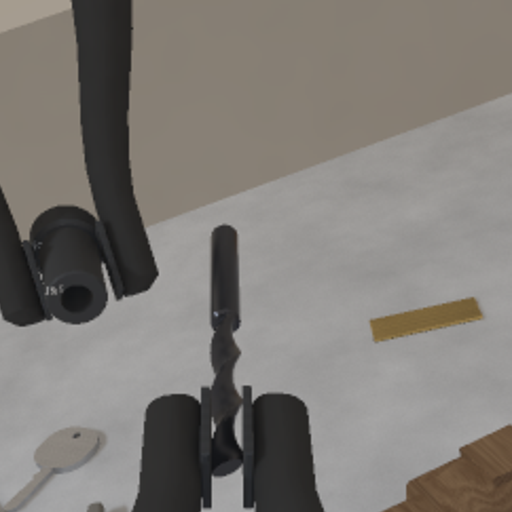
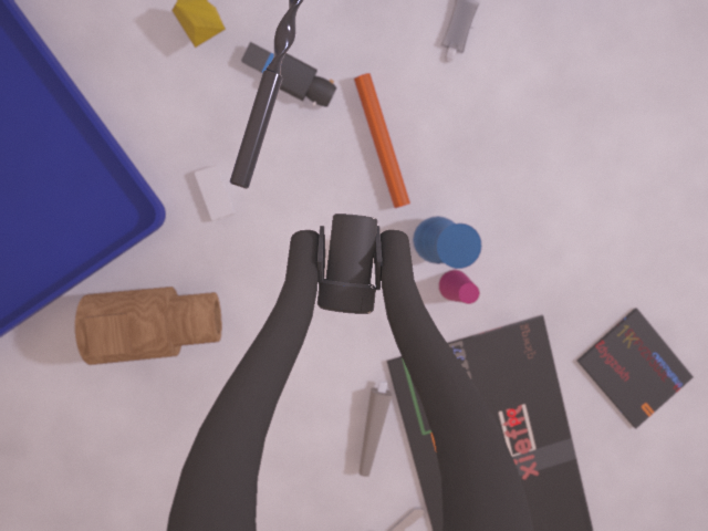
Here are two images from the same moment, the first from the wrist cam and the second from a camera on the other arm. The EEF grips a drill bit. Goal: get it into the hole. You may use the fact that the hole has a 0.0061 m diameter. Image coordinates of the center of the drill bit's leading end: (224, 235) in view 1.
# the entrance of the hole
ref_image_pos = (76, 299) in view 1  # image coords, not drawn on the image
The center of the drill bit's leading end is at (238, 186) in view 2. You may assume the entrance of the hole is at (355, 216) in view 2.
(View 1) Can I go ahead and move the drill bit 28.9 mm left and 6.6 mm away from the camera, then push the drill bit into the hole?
Not yet. Tilt the drill bit's back end 11° right and 2° away from the camera, pivoting on its leading end. Then make that move, and push it straight in.
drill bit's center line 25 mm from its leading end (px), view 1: (225, 312)
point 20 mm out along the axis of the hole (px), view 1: (87, 361)
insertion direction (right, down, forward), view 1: [-0.21, -0.65, 0.73]
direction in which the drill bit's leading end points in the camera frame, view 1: [-0.01, -0.66, 0.75]
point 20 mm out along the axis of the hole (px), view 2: (364, 138)
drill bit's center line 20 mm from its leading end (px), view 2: (263, 106)
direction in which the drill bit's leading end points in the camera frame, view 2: [-0.30, 0.95, 0.02]
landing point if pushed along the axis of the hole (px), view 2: (237, 200)
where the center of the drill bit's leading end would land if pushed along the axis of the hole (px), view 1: (220, 226)
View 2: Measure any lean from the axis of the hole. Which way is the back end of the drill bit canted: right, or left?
It's canted right.
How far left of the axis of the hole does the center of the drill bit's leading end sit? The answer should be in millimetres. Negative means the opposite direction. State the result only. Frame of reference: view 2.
29.2
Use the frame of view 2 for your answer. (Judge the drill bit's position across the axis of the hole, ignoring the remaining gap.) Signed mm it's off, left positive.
29.2 mm
